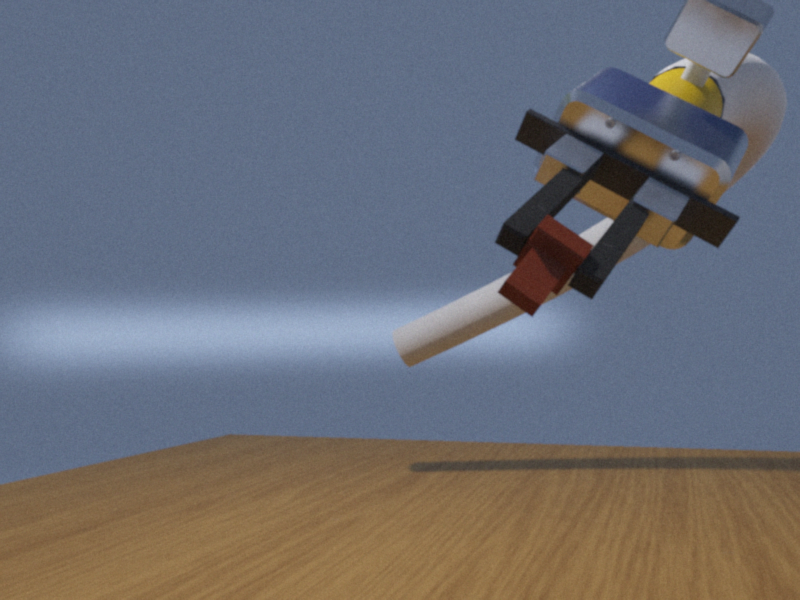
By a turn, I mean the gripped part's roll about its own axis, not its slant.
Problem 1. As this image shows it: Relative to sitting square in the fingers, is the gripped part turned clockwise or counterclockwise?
clockwise

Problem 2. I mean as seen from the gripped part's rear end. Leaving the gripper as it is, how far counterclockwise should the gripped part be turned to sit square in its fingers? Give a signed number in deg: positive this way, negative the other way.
-6

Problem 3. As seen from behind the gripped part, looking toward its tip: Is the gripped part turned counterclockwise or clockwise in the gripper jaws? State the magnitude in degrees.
6° counterclockwise

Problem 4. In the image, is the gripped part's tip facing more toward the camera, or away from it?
toward
